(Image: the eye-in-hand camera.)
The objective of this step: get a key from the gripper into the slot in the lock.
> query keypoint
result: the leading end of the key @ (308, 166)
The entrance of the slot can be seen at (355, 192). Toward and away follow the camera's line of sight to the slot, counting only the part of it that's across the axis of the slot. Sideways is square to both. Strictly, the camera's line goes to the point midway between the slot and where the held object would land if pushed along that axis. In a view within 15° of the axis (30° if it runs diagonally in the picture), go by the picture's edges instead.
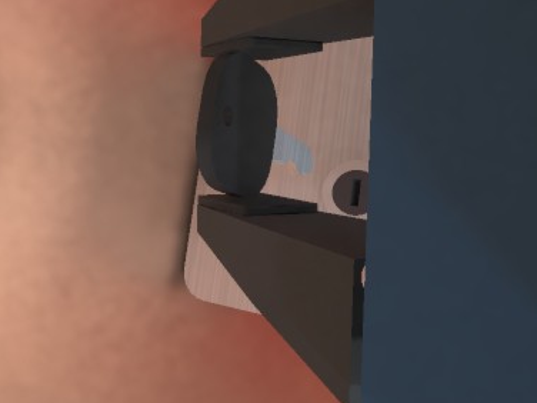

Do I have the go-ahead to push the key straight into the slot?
Yes. It's lined up and straight, so push it straight in.
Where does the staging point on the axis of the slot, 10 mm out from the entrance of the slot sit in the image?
(345, 186)
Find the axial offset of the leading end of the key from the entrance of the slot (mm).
40.4
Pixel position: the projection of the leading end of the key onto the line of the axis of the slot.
(308, 166)
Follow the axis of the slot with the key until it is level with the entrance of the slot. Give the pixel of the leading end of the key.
(355, 192)
